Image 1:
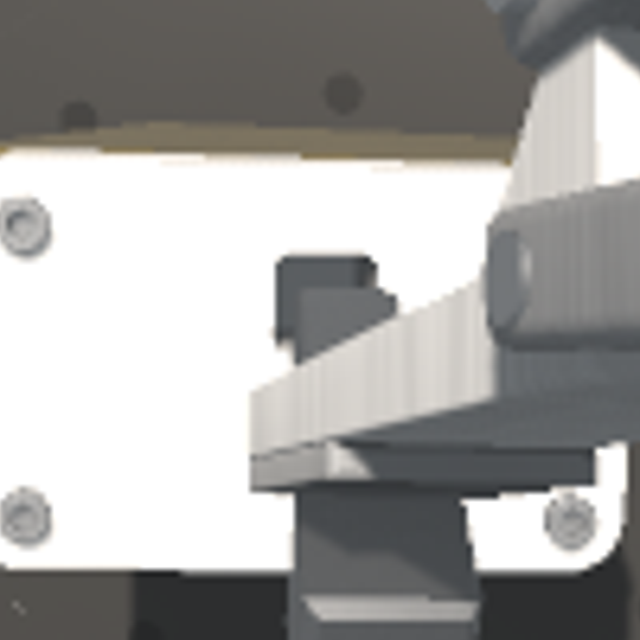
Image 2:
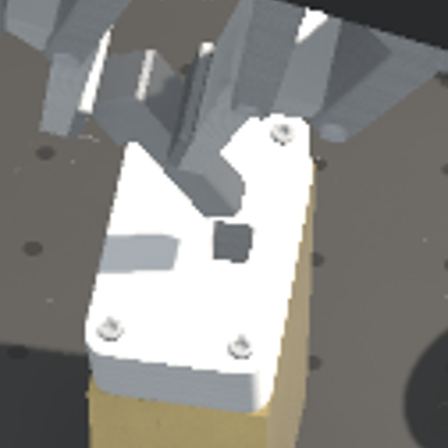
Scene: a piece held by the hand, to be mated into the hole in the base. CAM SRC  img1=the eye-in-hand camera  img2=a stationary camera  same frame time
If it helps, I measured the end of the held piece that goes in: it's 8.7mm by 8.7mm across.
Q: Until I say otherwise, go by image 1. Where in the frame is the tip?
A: [344, 330]
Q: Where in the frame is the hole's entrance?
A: [325, 304]
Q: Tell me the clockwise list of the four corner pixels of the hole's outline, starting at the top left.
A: [275, 251], [378, 253], [374, 356], [272, 354]
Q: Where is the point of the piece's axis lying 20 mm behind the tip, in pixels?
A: [362, 474]
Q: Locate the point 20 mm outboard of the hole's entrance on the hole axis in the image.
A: [349, 334]
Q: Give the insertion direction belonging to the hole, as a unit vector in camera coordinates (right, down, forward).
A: [-0.13, -0.25, 0.96]
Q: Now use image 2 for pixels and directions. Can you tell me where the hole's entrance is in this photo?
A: [230, 242]
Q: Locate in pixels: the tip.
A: [225, 200]
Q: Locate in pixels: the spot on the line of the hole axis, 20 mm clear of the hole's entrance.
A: [225, 191]
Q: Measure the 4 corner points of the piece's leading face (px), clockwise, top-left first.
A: [210, 184], [248, 179], [240, 216], [203, 220]
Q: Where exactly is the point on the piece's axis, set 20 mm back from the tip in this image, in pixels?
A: [177, 144]
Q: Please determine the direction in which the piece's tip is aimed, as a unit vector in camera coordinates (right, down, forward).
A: [0.40, 0.45, 0.80]
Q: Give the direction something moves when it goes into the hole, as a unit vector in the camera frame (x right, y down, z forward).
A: [-0.03, 0.42, 0.90]
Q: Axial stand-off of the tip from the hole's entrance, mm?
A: 16.4 mm
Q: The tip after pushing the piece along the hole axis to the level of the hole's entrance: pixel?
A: [229, 241]
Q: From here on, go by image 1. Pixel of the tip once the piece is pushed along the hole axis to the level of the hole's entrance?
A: [324, 306]
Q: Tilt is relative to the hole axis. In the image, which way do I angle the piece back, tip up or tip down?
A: Tip down
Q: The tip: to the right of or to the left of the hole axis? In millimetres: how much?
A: left, 0.1 mm
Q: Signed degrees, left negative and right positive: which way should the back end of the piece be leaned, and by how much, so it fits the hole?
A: +2°
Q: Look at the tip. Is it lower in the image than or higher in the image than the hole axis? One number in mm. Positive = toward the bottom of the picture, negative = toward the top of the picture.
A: +0.2
